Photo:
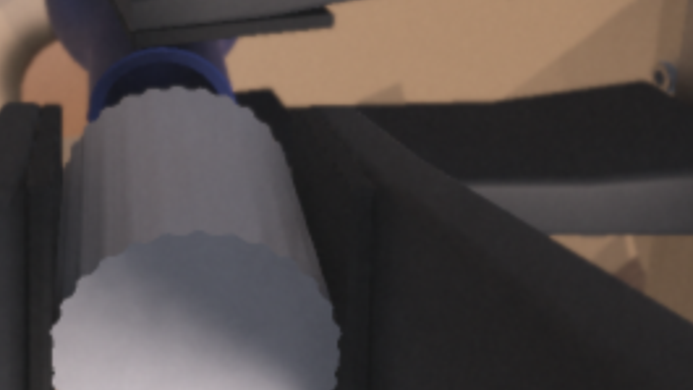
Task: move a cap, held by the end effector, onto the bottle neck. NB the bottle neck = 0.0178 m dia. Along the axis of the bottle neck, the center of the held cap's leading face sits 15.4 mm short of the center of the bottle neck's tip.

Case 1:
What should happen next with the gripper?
It's lined up and straight, so push it straight on.
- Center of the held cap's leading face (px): [175, 189]
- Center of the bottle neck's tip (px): [162, 118]
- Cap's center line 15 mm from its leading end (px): [186, 281]
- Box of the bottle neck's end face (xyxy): [87, 49, 237, 184]
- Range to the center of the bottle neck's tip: 12.4 cm
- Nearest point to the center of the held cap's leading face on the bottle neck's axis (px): [170, 189]
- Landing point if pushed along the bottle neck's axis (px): [166, 118]
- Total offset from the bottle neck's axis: 1 mm
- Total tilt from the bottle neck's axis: 0°
